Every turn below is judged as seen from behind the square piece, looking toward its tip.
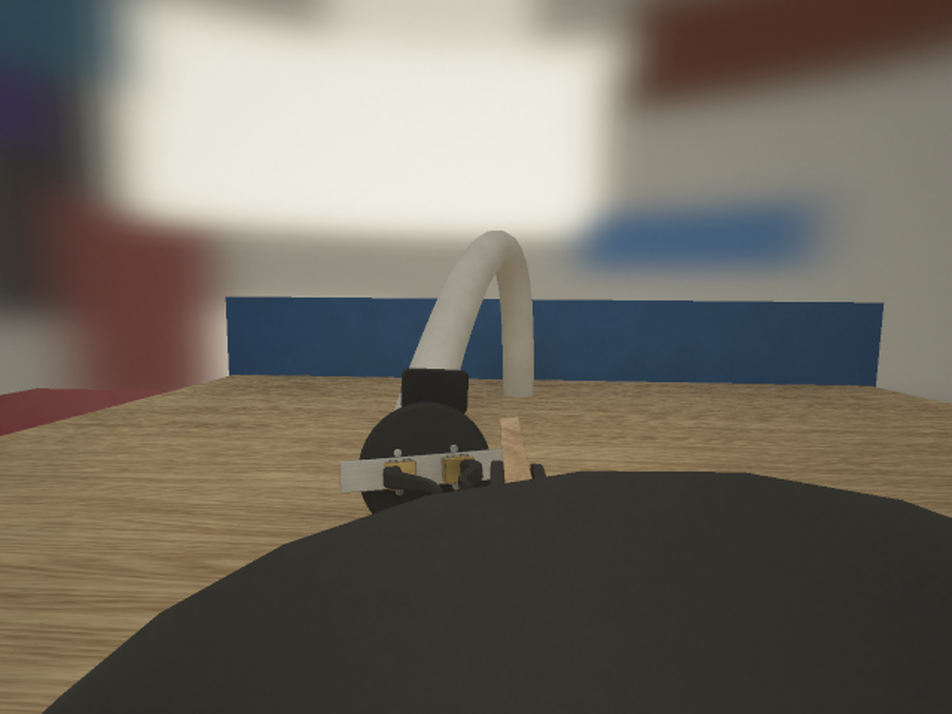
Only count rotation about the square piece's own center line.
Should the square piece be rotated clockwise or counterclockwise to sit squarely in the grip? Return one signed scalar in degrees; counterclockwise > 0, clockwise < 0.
-9.4
